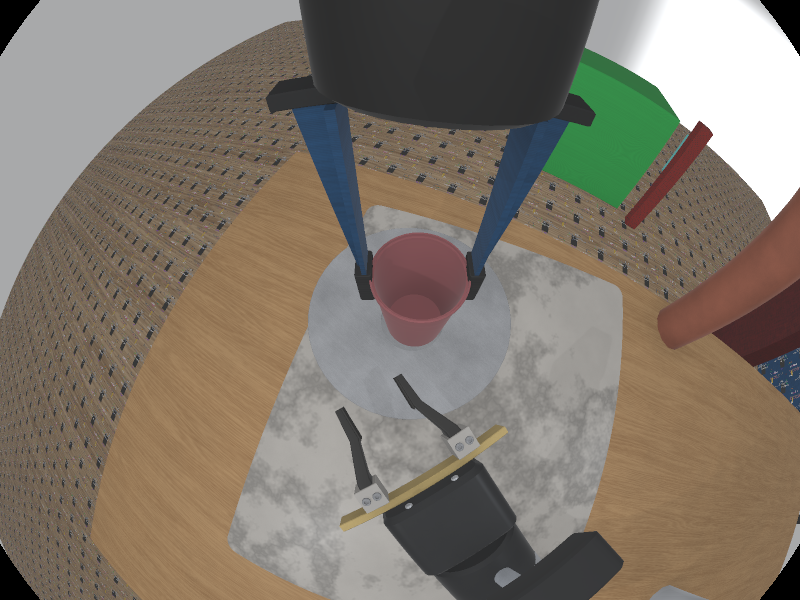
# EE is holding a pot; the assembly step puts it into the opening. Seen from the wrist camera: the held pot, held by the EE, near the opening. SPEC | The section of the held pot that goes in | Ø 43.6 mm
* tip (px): (414, 319)
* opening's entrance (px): (412, 320)
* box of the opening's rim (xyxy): [381, 292, 443, 350]
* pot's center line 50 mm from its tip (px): (418, 291)
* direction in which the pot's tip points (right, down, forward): [0.00, 0.40, 0.92]
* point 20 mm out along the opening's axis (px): (413, 312)
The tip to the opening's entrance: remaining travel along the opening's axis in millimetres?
Unclear at this size: probably 9 to 35 mm. A closer look would help.
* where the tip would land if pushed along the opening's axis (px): (413, 329)
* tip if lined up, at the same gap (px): (413, 309)
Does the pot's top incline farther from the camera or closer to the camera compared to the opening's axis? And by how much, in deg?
0 degrees
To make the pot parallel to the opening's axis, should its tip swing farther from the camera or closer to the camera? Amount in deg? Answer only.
0 degrees
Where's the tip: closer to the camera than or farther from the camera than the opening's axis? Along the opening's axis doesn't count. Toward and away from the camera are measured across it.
closer
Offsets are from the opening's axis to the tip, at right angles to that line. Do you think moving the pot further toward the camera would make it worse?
Yes
